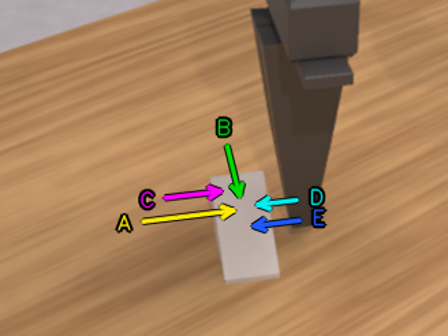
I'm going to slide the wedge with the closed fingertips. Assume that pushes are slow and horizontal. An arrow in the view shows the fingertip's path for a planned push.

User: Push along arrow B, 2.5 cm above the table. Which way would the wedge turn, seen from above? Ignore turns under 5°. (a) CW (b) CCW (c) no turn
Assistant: c
